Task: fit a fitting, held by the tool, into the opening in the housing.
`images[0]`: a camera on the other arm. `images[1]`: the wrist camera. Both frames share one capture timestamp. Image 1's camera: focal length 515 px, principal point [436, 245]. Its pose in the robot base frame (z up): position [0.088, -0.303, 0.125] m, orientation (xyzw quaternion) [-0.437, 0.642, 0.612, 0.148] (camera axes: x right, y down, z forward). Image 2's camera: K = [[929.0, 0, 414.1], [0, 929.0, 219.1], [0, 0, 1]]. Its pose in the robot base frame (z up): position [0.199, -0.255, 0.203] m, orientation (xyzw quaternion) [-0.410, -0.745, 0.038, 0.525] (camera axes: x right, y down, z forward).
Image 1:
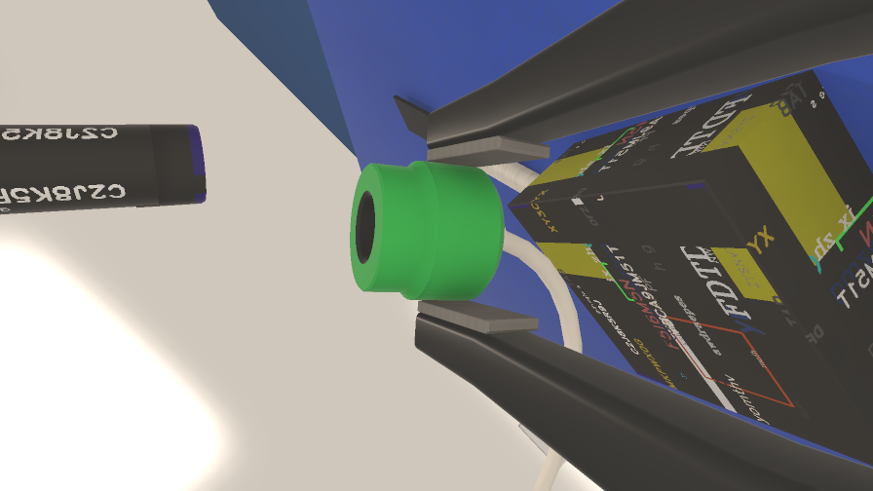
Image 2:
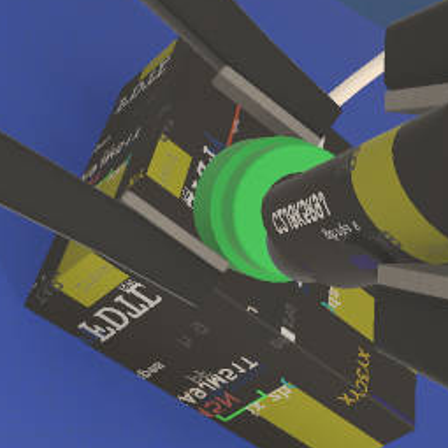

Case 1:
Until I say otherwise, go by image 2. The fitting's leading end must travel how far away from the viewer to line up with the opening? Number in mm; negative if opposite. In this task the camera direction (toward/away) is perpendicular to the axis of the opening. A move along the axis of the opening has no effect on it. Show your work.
Image 2: tip at [305, 241], opening at [299, 211]
Image 1: tip at [200, 164], opening at [364, 227]
Let g be the gap along the axis, d the offset away from image 2's camera, and s the offset downward in image 2
s ≈ 4.7 mm
In image 2 it looks 1.3 mm out along the axis: 0.35 g + 0.94 d - 0.04 s = 1.3
In image 1 it looks 26.5 mm out along the axis: 0.97 g + 0.23 d + 0.12 s = 26.5
Solving: g = 28.9 mm, d = -9.2 mm
Answer: +9.2
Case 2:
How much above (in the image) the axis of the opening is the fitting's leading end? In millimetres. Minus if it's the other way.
-4.7
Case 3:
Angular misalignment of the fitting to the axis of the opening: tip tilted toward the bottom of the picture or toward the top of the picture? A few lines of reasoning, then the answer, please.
Tip at [305, 241]
30 mm back along its center line: [393, 212]
If it were straight, that would be at [393, 259]
The difference has a component of 45.8 px toward the top of the picture
At about 8.31 px/mm, that's 45.8 / 8.31 = 5.5 mm
Its tail end leans asin(5.5 / 30) = 11° that way, so its tip points toward the bottom of the picture
Answer: down
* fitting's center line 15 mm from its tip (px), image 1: [88, 167]
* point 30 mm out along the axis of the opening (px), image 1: [192, 216]
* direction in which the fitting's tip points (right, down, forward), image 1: [0.87, -0.11, 0.48]
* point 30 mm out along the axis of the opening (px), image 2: [368, 220]
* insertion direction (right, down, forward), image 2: [-0.46, -0.05, 0.89]
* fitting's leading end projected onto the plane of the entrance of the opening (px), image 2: [246, 229]
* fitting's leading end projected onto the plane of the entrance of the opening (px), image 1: [375, 181]
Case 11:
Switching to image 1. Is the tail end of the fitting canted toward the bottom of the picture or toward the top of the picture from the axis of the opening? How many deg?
down, 8 degrees
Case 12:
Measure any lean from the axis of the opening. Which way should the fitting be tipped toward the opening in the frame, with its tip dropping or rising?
dropping
